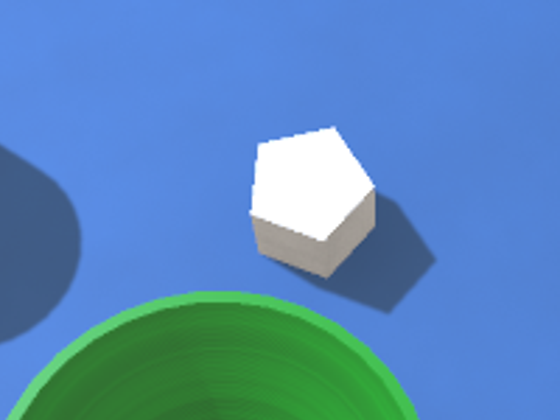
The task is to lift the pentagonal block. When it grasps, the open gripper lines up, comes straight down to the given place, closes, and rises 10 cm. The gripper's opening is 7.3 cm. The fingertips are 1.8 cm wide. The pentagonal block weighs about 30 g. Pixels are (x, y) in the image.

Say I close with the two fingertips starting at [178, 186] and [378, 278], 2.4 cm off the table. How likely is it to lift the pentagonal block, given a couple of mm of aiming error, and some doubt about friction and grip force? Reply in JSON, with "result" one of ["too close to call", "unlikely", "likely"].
{"result": "likely"}
